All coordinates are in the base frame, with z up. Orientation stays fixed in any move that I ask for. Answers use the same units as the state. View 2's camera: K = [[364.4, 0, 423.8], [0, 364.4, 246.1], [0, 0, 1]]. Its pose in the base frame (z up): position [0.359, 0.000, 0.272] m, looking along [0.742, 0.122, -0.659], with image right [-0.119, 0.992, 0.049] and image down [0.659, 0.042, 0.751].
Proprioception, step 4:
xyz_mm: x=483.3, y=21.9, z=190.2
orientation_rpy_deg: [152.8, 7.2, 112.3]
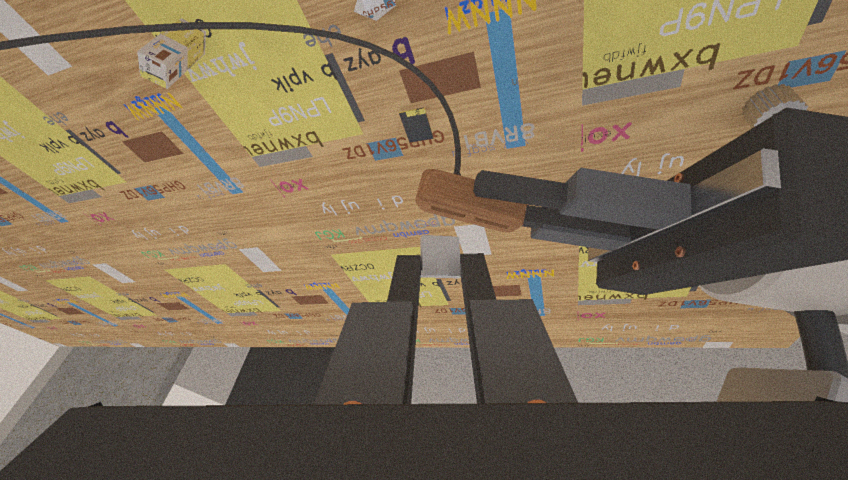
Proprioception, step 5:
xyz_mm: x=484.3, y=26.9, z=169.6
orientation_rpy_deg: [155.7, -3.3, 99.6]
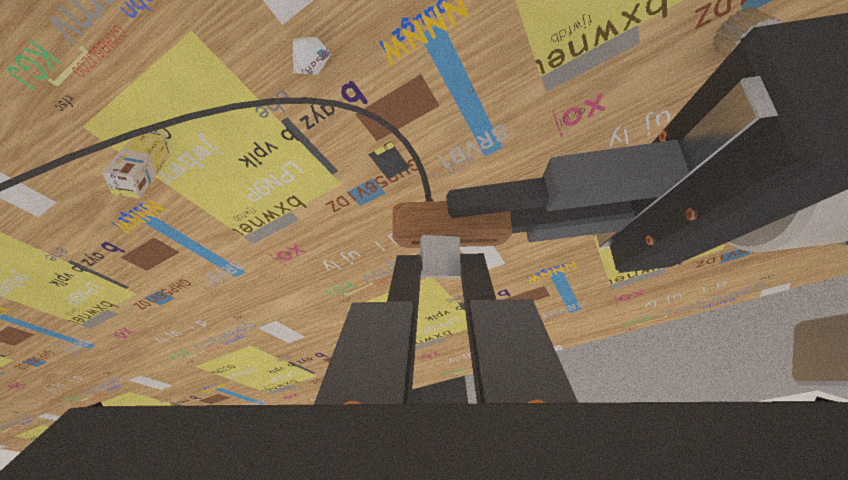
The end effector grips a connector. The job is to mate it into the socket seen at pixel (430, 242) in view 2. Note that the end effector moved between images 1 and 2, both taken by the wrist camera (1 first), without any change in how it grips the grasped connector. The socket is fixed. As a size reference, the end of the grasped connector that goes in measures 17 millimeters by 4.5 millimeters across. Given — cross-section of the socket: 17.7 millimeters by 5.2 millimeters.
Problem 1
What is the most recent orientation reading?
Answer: [155.7, -3.3, 99.6]
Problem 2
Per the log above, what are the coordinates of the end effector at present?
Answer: x=484.3, y=26.9, z=169.6
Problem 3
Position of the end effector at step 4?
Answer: x=483.3, y=21.9, z=190.2
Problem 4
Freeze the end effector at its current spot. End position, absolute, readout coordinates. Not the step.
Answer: x=484.3, y=26.9, z=169.6
